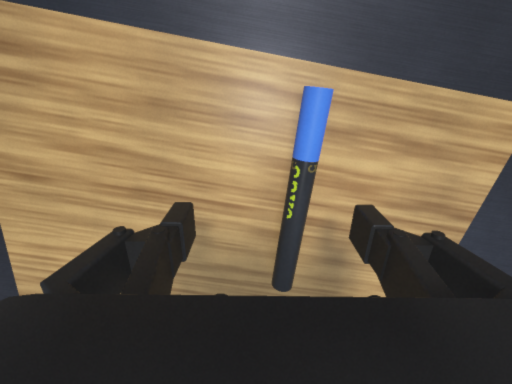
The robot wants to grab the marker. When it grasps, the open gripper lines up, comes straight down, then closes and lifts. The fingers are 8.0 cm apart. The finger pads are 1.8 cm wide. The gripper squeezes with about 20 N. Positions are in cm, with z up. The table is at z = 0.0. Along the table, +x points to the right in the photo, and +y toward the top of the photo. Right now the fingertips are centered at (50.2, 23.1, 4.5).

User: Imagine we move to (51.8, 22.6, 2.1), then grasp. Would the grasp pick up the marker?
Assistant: No

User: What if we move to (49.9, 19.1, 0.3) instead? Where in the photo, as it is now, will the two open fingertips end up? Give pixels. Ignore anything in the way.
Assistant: (209, 238) and (319, 240)
